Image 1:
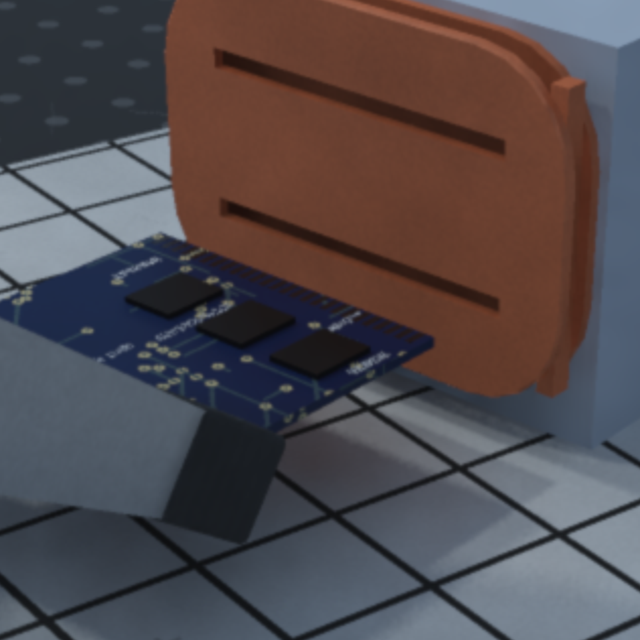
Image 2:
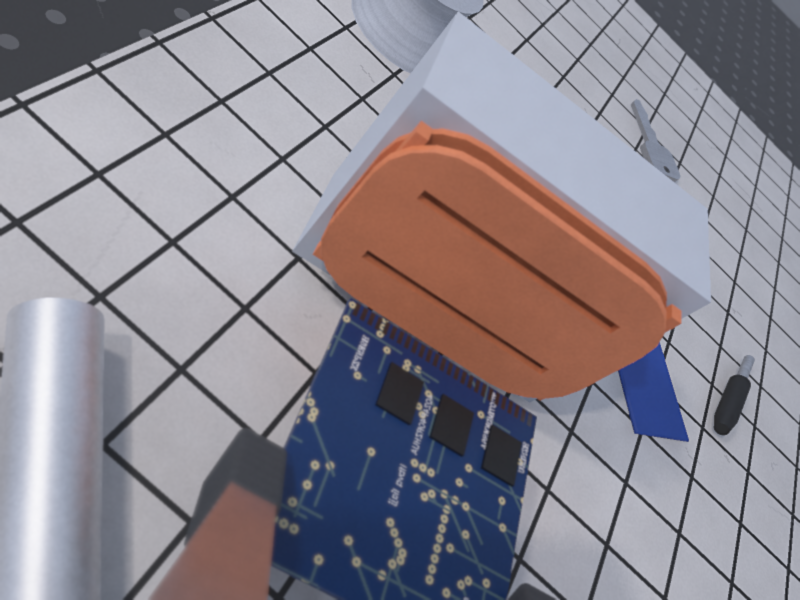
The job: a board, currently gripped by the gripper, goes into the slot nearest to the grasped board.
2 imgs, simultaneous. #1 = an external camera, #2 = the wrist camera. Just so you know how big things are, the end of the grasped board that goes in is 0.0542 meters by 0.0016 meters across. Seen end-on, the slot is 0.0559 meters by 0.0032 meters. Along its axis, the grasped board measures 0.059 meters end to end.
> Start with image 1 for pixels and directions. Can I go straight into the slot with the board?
Yes. It's lined up and straight, so guide it straight in.
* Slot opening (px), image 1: [353, 255]
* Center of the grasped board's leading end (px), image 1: [293, 286]
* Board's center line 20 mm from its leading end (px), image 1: [198, 331]
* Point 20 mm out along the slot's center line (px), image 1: [265, 297]
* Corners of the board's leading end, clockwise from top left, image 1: [164, 233], [431, 335], [431, 345], [165, 242]
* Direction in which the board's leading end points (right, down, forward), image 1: [0.59, -0.41, 0.70]
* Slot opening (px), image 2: [458, 315]
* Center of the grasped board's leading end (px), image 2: [446, 360]
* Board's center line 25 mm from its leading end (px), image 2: [419, 451]
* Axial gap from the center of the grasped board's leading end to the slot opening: 14.2 mm
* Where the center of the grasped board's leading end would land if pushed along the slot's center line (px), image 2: [458, 316]
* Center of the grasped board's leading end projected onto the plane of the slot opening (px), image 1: [355, 257]
